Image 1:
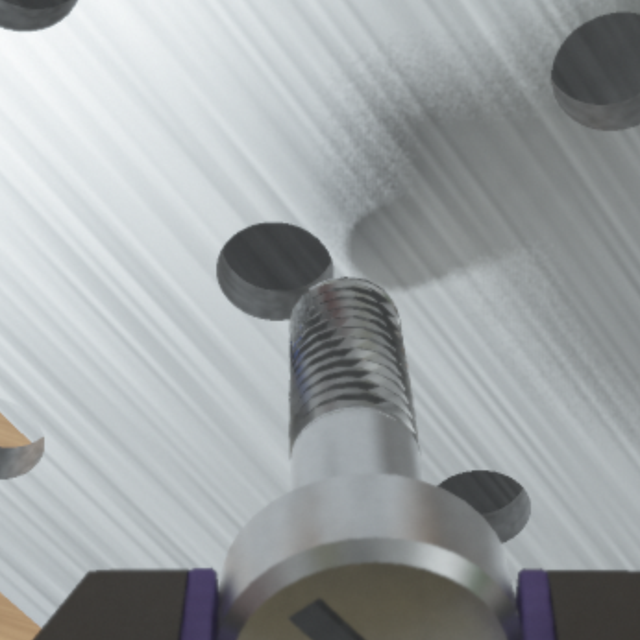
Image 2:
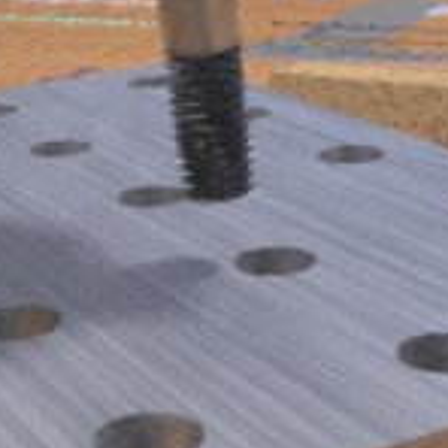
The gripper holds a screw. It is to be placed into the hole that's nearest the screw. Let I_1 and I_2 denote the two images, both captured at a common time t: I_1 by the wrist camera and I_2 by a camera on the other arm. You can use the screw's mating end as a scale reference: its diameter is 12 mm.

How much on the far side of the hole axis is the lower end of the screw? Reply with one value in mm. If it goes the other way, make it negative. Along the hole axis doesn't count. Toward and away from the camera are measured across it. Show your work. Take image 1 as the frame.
Image 1: tip at (344, 323), hole at (275, 272)
Image 2: tip at (218, 193), hole at (274, 261)
Let g be the gap along the axis, d the offset away from image 1's camera, and s the offset to the right in image 1
s ≈ 7.9 mm
In image 1 it looks 4.6 mm out along the axis: 0.55 g + 0.84 d - 0.04 s = 4.6
In image 2 it looks 10.8 mm out along the axis: 0.94 g + 0.34 d + 0.05 s = 10.8
Solving: g = 11.7 mm, d = -1.8 mm
So: -1.8
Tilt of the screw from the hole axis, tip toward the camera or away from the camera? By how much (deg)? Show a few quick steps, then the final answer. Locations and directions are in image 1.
If it were straight, the screw would be seen about 35° from end-on
It's seen about 31° from end-on
Its rear end leans 35 - 31 = 4° toward the camera, so its tip points away from the camera
So: Away, 4°
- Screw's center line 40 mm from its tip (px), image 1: (364, 584)
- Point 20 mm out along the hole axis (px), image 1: (264, 380)
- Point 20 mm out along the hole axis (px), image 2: (269, 138)
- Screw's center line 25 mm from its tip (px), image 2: (200, 35)
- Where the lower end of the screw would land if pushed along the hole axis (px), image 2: (222, 264)
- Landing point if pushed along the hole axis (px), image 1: (345, 263)
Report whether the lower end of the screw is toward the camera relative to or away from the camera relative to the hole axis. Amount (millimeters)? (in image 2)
Toward, 0.5 mm
